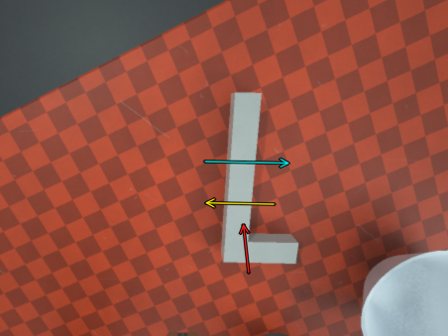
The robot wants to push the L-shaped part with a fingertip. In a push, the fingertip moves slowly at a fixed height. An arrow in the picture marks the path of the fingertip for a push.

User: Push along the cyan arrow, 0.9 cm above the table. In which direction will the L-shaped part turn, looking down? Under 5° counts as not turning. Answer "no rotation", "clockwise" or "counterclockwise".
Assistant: clockwise
